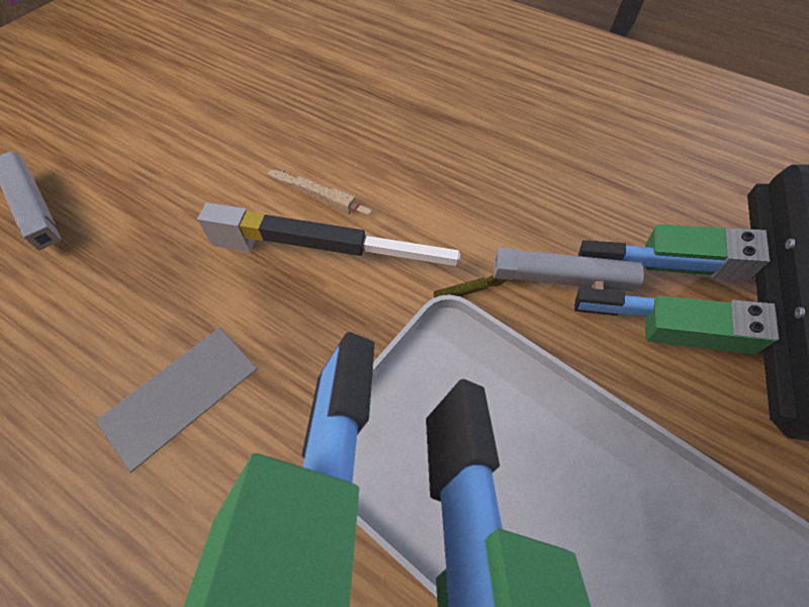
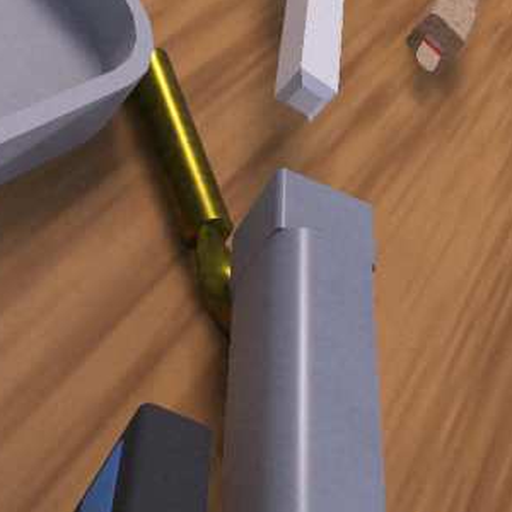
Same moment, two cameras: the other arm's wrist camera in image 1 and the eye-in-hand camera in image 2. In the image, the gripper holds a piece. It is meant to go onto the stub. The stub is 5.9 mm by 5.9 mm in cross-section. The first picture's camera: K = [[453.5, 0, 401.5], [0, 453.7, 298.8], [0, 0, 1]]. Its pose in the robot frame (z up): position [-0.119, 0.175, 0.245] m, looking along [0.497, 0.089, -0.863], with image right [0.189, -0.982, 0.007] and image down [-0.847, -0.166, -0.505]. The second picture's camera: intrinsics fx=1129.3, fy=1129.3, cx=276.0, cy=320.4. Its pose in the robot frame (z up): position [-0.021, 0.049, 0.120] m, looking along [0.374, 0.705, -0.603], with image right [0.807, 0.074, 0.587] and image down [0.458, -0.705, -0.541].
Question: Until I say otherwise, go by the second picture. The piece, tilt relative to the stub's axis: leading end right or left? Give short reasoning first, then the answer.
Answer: Leading end at (301, 220)
30 mm back along its center line: (301, 423)
If it were straight, that would be at (284, 415)
The difference has a component of 17.7 px right
At about 10.06 px/mm, that's 17.7 / 10.06 = 1.8 mm
Its tail end leans asin(1.8 / 30) = 3° that way, so its leading end points left
So: Left
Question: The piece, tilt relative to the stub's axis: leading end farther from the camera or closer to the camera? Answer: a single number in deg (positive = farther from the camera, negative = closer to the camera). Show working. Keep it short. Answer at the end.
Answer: If it were straight, the piece would be seen about 40° from end-on
It's seen about 42° from end-on
Its tail end leans 42 - 40 = 2° farther from the camera, so its leading end points closer to the camera
So: -2
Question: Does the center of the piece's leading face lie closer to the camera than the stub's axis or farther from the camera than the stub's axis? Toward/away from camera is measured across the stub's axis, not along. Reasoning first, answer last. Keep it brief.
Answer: The second picture: leading end at (301, 220), stub at (305, 100)
The first picture: leading end at (496, 262), stub at (459, 258)
Let g be the gap along the axis, d the offset away from the second picture's camera, and s the offset to the right in the second picture
s ≈ 1.0 mm
In the second picture it looks 13.9 mm out along the axis: 0.56 g + 0.83 d = 13.9
In the first picture it looks 19.3 mm out along the axis: 1.0 g - 0.02 d = 19.3
Solving: g = 19.4 mm, d = 3.7 mm
So: Farther
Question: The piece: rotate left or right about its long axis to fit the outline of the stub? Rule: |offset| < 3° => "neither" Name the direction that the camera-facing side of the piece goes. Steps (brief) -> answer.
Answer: Across its leading end, its midline runs from (254, 201) to (347, 239)
Matched to the stub, that would run from (258, 196) to (343, 244)
So it's rolled about 8° left
So: Right
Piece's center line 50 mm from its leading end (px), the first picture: (592, 272)
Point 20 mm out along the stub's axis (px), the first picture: (497, 264)
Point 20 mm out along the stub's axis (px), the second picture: (295, 199)
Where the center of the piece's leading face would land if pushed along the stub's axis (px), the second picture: (310, 125)
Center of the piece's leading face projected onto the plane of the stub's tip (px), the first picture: (459, 257)
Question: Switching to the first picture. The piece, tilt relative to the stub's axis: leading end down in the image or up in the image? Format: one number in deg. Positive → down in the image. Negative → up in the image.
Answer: +3
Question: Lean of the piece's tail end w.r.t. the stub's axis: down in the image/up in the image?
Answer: Up
